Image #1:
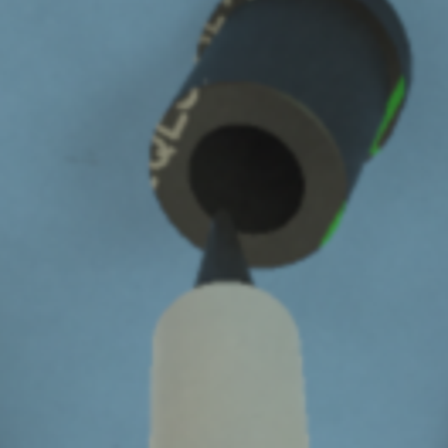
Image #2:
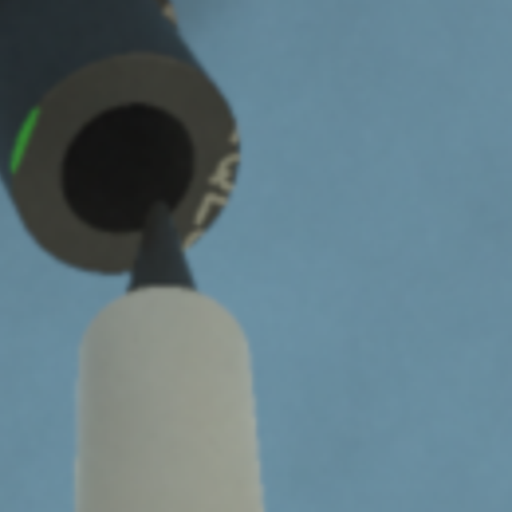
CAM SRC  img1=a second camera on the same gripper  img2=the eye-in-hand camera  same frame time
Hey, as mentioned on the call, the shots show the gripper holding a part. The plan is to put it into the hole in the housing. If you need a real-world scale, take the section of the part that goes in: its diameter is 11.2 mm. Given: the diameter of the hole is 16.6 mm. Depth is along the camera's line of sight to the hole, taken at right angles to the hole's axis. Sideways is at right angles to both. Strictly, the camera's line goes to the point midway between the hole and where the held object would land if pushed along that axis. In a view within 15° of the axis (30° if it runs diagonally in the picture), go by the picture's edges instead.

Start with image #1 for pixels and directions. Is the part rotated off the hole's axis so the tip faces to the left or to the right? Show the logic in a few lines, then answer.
Tip at [222, 216]
30 mm back along its center line: [226, 343]
If it were straight, that would be at [156, 340]
The difference has a component of 62.9 px to the right
At about 8.45 px/mm, that's 62.9 / 8.45 = 7.4 mm
Its rear end leans asin(7.4 / 30) = 14° that way, so its tip points to the left
Answer: Left
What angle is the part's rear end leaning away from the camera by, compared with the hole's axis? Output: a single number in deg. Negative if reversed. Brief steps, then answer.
Tip at [222, 216]
30 mm back along its center line: [226, 343]
If it were straight, that would be at [156, 340]
The difference has a component of 25.2 px nearer to the camera
At about 6.74 px/mm, that's 25.2 / 6.74 = 3.7 mm
Its rear end leans asin(3.7 / 30) = 7° that way, so its tip points further from the camera
Answer: -7
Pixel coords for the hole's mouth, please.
[246, 180]
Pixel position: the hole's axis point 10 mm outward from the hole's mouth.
[227, 216]
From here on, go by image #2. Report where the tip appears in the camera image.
[159, 210]
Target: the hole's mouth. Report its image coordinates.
[128, 170]
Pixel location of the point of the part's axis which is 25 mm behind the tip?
[163, 330]
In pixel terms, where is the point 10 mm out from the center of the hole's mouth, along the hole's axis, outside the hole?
[153, 210]
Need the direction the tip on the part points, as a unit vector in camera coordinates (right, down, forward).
[-0.04, -0.68, 0.73]
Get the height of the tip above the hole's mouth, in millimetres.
10.2 mm
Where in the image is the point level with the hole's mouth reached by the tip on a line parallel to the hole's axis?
[133, 169]
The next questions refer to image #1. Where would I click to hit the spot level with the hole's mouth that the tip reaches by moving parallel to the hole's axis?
[241, 180]
